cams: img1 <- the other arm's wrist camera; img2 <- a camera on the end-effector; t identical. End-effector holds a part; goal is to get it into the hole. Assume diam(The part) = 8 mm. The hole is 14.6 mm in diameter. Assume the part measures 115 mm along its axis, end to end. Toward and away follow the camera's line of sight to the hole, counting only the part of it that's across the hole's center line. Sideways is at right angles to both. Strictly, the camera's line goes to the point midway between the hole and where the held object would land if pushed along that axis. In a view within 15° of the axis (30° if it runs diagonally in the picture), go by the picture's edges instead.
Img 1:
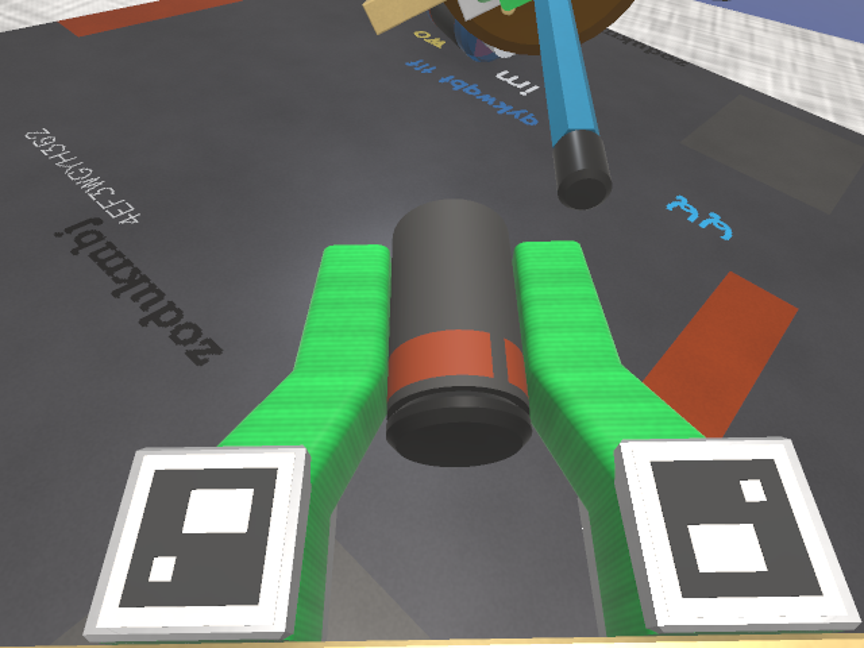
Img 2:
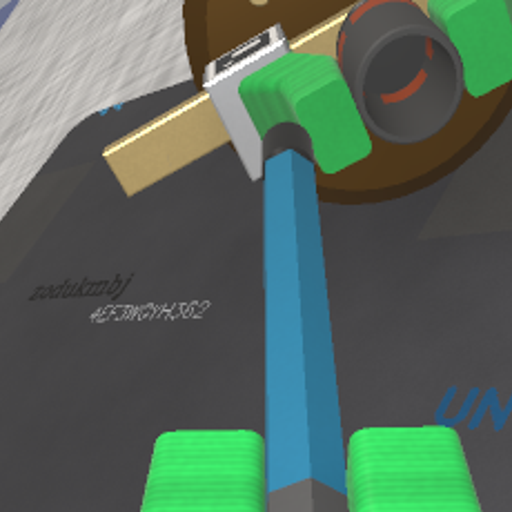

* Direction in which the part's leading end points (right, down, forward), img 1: [-0.05, 0.80, -0.60]
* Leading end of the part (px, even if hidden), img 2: [286, 146]
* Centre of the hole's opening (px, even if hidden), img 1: [450, 239]
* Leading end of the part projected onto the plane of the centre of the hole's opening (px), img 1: [592, 224]
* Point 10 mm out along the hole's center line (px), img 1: [448, 191]
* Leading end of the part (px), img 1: [585, 194]
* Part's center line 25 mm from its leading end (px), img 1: [569, 101]
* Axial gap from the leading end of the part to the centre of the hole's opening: 5.9 mm
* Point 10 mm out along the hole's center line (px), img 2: [420, 103]
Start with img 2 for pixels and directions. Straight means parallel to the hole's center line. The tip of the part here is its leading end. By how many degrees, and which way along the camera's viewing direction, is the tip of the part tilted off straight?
4° toward the camera
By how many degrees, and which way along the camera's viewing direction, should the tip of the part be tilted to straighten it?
4° away from the camera
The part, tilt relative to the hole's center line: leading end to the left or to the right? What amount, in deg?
Right, 4°
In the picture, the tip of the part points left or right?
right
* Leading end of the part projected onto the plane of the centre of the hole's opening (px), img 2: [284, 135]
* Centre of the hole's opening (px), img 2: [409, 87]
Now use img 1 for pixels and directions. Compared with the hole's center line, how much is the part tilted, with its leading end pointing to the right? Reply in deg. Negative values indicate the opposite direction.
-3
